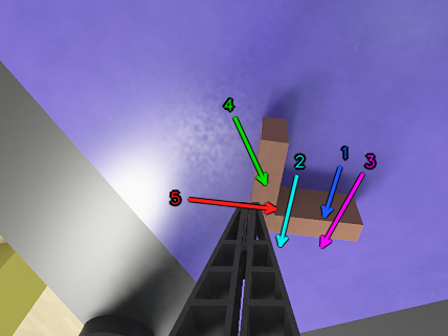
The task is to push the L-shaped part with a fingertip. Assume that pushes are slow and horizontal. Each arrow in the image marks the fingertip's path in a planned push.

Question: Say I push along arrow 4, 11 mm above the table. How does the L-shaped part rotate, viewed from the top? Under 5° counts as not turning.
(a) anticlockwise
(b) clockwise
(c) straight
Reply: c
